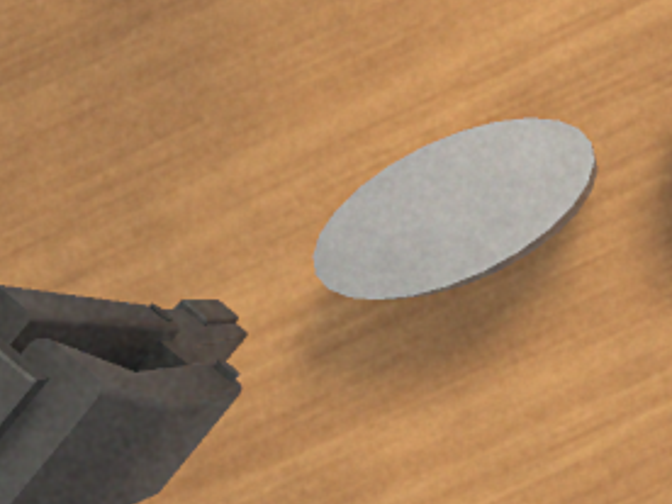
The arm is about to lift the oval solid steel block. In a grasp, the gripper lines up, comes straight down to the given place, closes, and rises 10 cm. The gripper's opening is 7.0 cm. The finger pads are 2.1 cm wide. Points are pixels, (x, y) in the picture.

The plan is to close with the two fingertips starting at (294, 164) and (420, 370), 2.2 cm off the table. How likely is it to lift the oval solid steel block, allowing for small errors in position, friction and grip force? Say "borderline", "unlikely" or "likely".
borderline
